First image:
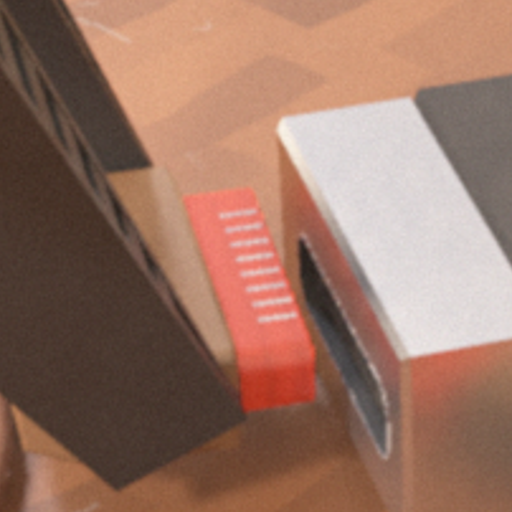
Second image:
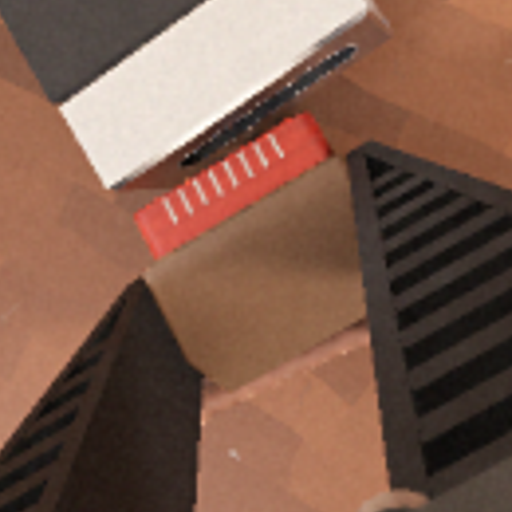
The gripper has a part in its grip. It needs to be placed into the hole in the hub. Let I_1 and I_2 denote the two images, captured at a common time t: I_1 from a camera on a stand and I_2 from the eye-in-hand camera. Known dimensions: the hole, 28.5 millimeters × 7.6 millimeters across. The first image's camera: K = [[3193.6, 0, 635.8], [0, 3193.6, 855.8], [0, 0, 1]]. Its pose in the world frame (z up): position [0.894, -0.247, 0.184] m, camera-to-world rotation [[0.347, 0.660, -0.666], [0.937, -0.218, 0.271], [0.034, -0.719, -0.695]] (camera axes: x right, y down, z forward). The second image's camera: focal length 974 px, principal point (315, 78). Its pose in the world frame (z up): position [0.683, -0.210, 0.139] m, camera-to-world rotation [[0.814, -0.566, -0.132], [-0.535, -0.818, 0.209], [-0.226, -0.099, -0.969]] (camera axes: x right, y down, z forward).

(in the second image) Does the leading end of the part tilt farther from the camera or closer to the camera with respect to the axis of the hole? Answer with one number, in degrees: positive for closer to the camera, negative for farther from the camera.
1
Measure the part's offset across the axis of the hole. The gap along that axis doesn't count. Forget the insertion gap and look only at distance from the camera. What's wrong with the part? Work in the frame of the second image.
Too far from the camera.
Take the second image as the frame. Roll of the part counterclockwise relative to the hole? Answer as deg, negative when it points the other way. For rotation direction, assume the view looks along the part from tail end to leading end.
-2
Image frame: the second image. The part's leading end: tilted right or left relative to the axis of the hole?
Right
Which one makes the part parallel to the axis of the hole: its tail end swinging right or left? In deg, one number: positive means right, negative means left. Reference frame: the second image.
3
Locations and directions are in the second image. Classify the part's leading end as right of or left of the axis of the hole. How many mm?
Left, 9.2 mm
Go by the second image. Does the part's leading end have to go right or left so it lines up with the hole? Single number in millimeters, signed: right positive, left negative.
9.2
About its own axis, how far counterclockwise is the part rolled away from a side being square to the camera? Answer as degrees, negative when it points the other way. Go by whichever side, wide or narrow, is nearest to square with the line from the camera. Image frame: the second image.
13
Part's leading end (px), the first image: (282, 291)
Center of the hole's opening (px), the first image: (341, 343)
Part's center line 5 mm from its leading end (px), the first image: (230, 299)
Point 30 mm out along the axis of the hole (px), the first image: (18, 401)
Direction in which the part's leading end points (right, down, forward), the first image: [0.95, -0.18, 0.24]
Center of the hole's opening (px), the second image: (267, 107)
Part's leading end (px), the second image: (222, 164)
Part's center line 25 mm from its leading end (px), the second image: (313, 330)
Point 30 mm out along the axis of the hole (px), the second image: (389, 299)
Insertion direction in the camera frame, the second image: [-0.54, -0.82, 0.21]
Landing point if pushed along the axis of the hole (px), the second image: (211, 146)
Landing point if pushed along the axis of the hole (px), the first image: (313, 286)
